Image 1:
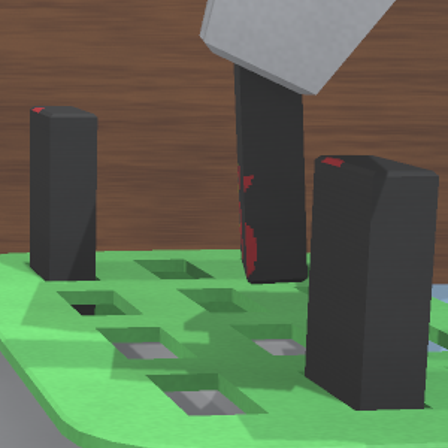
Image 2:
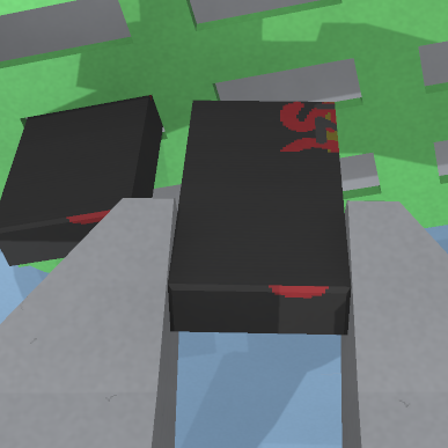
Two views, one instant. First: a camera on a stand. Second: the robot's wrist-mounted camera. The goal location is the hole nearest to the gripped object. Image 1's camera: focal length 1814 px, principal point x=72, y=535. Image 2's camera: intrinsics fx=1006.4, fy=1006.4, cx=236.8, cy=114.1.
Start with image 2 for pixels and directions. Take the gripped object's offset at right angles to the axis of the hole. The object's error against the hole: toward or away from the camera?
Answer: Toward
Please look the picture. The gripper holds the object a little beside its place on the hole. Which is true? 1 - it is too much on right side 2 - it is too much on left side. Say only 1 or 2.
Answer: 2
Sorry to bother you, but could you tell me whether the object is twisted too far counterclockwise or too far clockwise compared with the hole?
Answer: Clockwise
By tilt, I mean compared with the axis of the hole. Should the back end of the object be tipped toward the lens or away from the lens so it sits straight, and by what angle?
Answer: Away from the lens, 4°
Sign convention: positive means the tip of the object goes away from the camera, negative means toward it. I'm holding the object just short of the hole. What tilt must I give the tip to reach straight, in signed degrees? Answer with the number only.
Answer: -4
